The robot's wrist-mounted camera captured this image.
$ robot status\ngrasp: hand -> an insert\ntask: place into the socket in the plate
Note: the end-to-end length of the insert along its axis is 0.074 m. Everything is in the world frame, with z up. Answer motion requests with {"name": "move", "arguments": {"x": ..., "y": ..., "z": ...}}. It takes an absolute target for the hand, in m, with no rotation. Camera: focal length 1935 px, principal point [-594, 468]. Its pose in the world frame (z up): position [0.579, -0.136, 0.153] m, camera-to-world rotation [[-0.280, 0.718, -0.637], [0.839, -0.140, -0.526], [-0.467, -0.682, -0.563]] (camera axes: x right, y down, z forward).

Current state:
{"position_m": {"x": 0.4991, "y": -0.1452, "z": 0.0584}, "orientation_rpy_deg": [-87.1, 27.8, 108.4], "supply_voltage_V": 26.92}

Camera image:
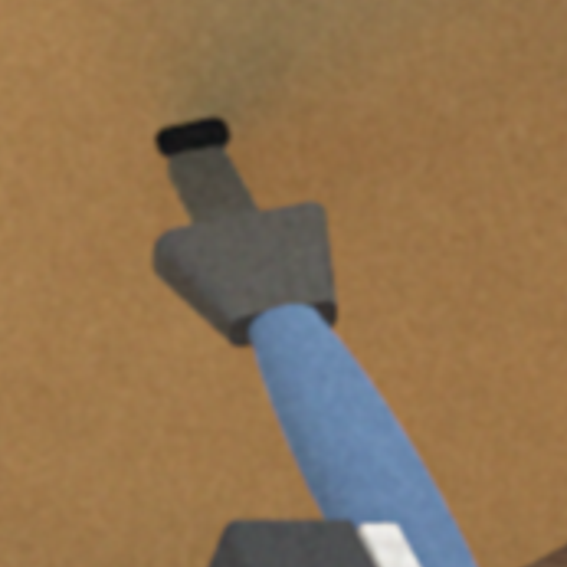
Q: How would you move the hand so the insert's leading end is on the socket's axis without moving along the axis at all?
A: {"name": "move", "arguments": {"x": 0.4991, "y": -0.1452, "z": 0.0595}}
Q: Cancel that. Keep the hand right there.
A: {"name": "move", "arguments": {"x": 0.4991, "y": -0.1452, "z": 0.0584}}
